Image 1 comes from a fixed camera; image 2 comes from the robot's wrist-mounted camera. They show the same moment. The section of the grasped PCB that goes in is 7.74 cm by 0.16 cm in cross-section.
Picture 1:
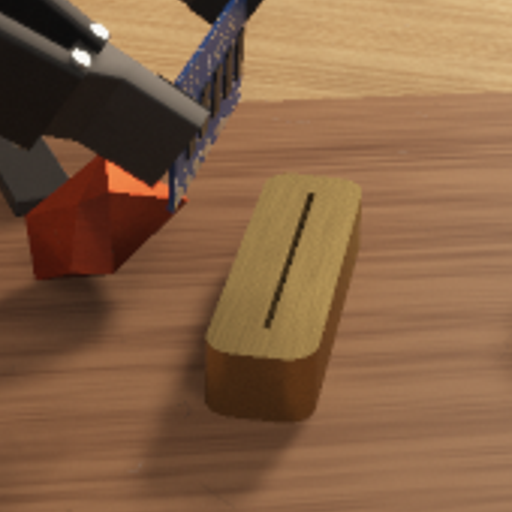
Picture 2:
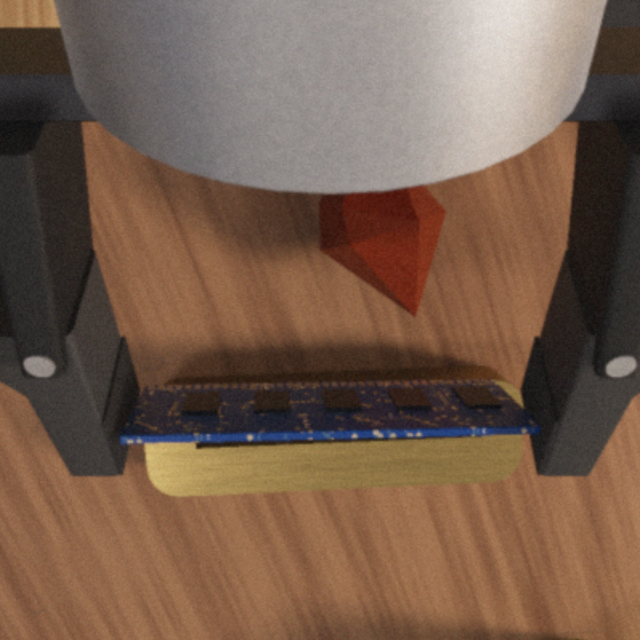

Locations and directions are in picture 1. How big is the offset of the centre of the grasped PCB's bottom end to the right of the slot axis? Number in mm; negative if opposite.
-23.5

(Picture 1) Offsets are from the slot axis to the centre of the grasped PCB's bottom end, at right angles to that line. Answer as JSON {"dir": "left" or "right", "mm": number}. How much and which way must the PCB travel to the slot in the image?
{"dir": "right", "mm": 23.5}

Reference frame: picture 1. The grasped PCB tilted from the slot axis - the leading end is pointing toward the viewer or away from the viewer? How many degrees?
2° toward

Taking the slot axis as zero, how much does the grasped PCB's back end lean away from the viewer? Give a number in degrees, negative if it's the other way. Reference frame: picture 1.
2

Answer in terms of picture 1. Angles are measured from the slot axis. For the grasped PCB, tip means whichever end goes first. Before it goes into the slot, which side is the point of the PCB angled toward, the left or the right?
It's angled toward the left.

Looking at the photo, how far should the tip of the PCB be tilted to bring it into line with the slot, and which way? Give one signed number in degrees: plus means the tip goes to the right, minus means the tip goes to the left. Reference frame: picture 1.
2°

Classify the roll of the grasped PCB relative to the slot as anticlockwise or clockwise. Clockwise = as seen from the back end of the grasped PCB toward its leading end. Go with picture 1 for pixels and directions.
Clockwise
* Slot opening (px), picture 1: (290, 256)
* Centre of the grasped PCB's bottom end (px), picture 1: (206, 151)
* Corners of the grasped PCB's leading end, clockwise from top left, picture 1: (233, 100), (239, 101), (175, 209), (169, 209)
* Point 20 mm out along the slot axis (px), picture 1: (293, 191)
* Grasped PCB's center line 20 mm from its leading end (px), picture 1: (210, 82)
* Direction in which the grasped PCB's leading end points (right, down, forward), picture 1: [-0.08, 0.92, 0.38]
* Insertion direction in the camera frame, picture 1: [-0.05, 0.91, 0.42]
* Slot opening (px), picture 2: (339, 439)
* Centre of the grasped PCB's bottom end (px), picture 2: (321, 385)
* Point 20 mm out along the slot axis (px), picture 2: (343, 463)
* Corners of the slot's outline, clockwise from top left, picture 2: (200, 442), (477, 430), (477, 436), (200, 448)
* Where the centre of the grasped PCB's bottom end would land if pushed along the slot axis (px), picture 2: (318, 356)
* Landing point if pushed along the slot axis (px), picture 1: (204, 256)

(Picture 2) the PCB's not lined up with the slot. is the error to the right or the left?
to the left

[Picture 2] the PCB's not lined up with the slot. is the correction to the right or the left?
to the right

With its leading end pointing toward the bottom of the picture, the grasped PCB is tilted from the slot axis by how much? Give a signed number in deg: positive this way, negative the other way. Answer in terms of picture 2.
-1
